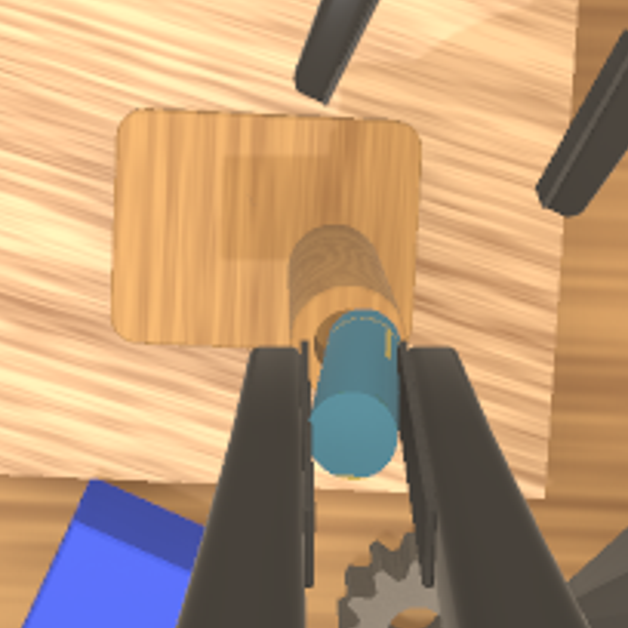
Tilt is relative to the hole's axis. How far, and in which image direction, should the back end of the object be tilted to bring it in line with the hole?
5.9° to the right
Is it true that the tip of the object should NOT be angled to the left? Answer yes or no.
no
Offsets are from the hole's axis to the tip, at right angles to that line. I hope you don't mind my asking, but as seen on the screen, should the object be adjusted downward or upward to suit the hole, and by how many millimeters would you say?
Downward, 4.6 mm
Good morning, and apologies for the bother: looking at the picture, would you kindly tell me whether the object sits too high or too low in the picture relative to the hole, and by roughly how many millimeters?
Too high, by 4.6 mm
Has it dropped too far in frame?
No
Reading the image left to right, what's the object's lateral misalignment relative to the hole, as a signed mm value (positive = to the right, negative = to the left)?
+1.0 mm
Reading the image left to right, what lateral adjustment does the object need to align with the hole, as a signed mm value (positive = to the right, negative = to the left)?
-1.0 mm
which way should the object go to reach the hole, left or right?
left
